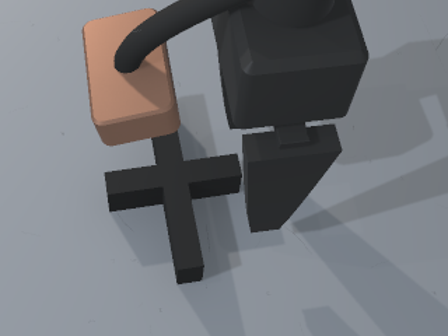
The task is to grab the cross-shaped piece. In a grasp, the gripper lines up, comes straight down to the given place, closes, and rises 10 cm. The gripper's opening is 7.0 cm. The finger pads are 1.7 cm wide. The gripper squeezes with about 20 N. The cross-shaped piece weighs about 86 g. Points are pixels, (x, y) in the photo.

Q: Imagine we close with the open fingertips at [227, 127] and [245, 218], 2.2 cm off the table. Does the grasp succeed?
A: Yes
